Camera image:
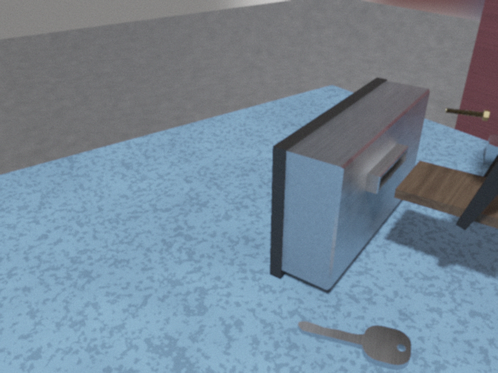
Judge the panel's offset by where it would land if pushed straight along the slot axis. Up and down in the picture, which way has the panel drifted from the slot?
Down
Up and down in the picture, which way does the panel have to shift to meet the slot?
Up
